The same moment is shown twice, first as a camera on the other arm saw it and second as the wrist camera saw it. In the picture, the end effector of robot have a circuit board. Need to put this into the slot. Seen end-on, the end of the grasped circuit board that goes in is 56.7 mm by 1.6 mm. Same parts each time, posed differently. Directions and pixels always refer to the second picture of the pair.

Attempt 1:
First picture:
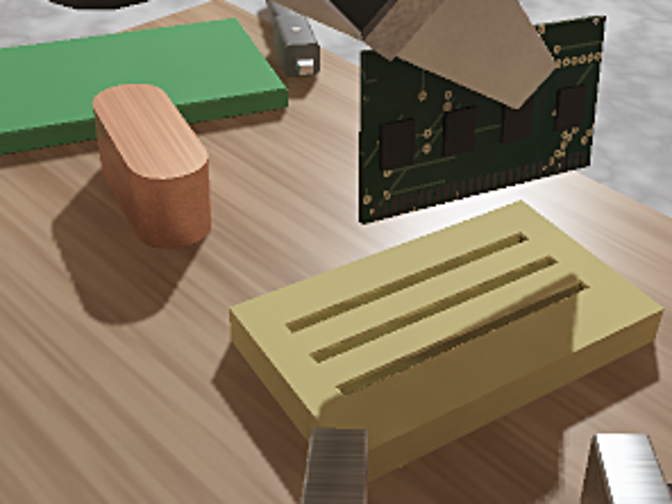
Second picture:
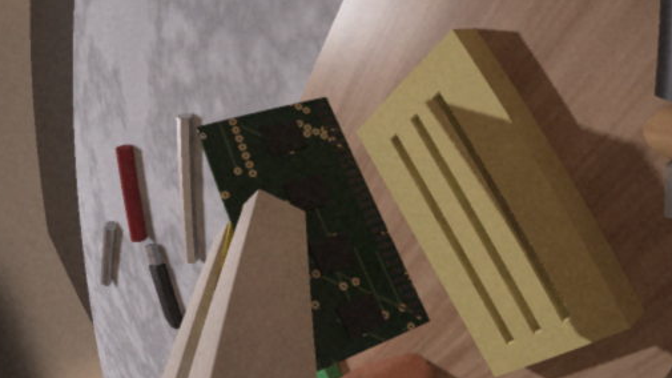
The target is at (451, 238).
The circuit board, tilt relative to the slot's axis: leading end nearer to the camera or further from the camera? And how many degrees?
12 deg nearer

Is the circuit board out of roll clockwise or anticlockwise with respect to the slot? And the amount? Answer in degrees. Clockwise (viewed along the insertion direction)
0 deg

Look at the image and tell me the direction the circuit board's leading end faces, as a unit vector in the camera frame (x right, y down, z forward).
[0.82, -0.30, 0.49]

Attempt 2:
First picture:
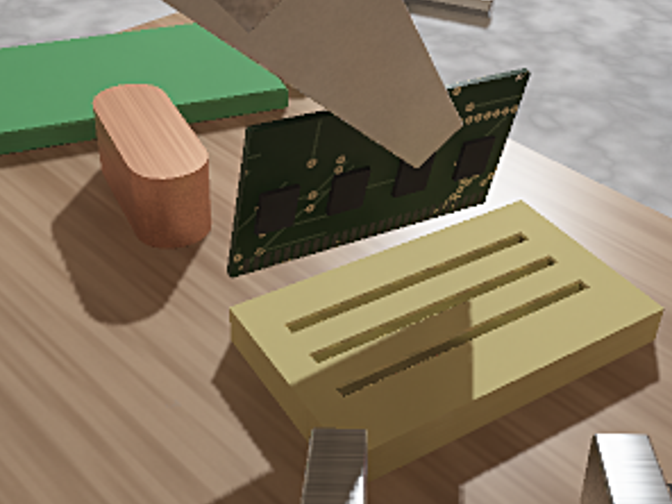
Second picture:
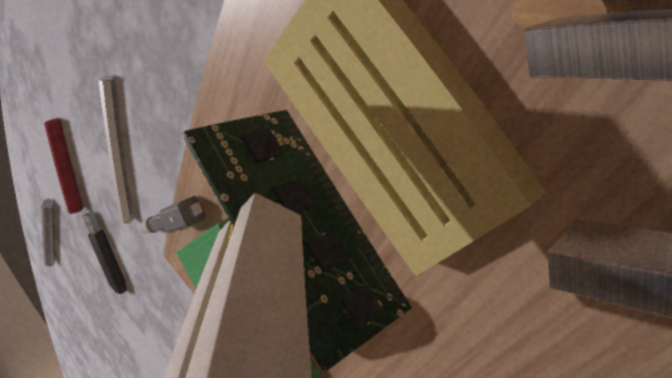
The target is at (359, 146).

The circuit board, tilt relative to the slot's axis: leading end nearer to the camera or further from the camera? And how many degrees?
8 deg further

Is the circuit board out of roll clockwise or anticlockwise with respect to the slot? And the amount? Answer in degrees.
0 deg

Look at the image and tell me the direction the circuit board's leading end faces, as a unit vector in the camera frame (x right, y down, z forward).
[0.53, -0.30, 0.80]

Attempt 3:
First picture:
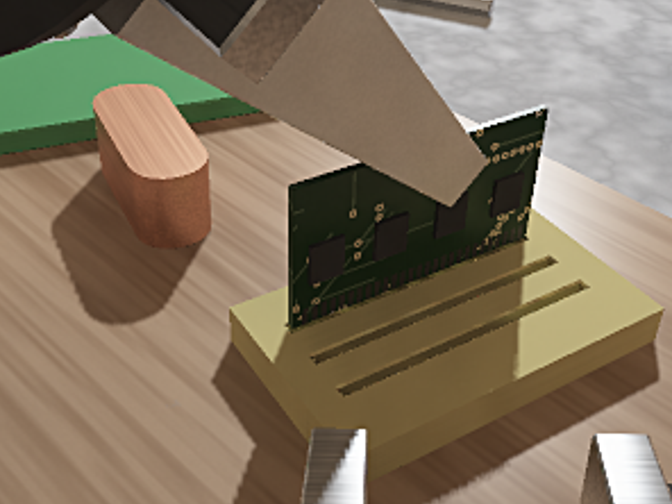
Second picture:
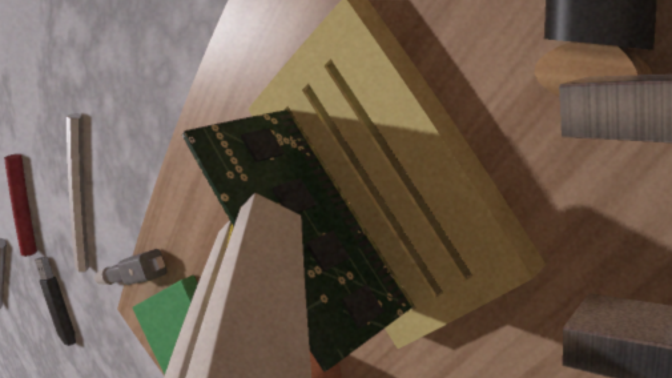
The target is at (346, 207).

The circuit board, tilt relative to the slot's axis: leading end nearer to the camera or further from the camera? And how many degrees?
0 deg

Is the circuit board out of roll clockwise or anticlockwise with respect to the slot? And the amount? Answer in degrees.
0 deg

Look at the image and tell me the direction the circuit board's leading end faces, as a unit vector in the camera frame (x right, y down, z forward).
[0.53, -0.30, 0.80]

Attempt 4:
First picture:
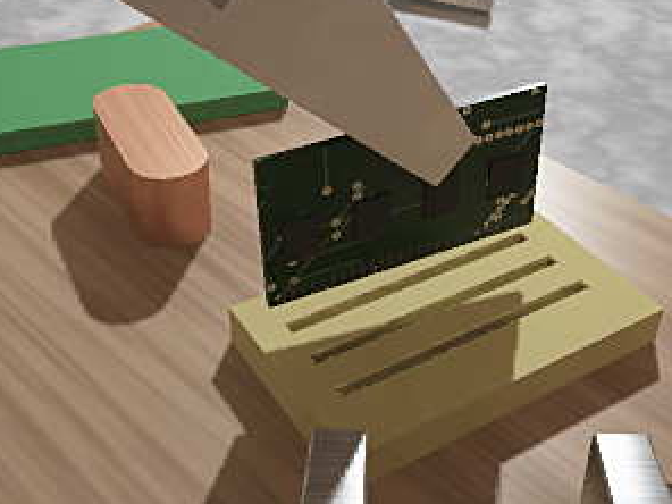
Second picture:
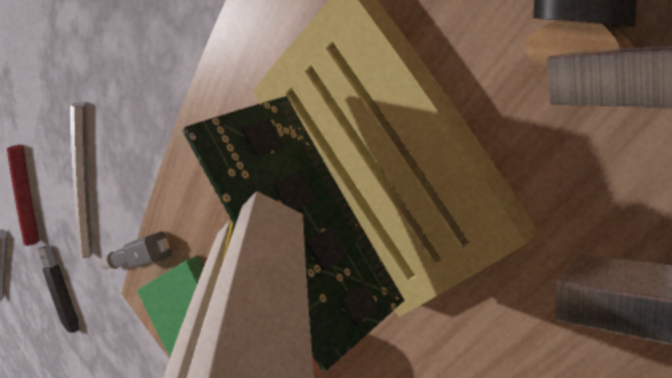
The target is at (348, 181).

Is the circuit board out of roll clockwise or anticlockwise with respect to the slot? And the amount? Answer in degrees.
7 deg clockwise

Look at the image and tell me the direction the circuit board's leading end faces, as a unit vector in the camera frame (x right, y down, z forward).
[0.50, -0.37, 0.78]
